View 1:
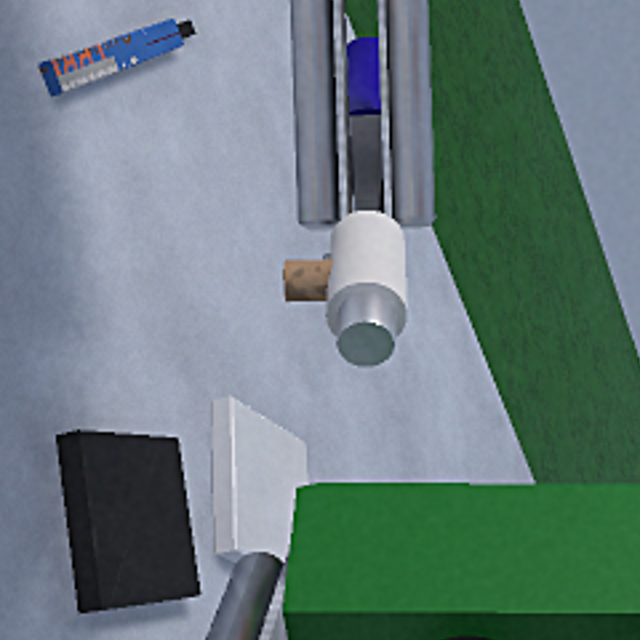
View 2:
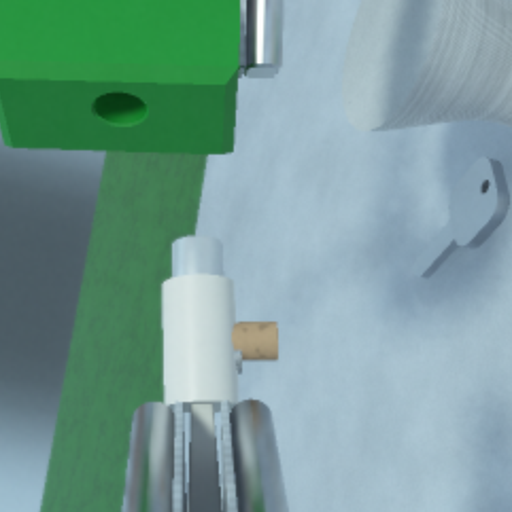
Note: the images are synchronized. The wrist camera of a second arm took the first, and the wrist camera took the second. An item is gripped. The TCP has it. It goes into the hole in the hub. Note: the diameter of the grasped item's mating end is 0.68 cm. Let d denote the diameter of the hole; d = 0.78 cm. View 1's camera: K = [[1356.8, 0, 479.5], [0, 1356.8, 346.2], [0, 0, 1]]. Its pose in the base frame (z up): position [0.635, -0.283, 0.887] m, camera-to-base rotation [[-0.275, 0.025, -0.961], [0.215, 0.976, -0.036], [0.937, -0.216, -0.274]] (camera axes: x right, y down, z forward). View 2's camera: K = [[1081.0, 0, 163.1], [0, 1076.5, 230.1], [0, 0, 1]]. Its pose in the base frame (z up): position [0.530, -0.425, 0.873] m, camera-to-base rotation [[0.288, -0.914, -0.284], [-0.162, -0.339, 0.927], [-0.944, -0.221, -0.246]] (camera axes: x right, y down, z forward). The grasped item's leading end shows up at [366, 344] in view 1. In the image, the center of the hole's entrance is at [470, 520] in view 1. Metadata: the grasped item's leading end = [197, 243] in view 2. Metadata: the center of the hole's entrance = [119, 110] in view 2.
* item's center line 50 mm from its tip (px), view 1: [368, 140]
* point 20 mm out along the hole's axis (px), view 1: [472, 375]
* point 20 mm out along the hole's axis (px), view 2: [109, 226]
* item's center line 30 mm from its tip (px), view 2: [203, 468]
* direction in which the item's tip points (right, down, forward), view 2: [-0.02, -0.95, 0.32]
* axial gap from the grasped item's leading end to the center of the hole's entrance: 23 mm
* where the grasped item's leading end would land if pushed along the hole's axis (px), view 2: [203, 105]
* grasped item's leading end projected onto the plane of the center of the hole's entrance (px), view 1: [352, 511]
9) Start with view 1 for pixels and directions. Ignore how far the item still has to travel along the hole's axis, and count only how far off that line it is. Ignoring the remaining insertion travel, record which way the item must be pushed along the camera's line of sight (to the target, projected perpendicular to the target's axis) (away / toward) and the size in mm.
Away, 1 mm
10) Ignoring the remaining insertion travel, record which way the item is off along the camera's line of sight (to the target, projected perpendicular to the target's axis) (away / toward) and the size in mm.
Toward, 1 mm
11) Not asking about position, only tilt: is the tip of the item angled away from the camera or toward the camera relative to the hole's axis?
toward
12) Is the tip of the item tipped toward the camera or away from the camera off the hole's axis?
toward
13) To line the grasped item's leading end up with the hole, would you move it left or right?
right
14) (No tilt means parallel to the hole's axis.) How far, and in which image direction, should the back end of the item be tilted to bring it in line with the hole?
3° to the right
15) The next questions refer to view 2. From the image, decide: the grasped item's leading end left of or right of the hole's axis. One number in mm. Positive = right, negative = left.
12
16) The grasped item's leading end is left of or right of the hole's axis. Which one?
right
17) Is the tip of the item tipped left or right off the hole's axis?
left
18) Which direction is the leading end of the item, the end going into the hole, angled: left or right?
left
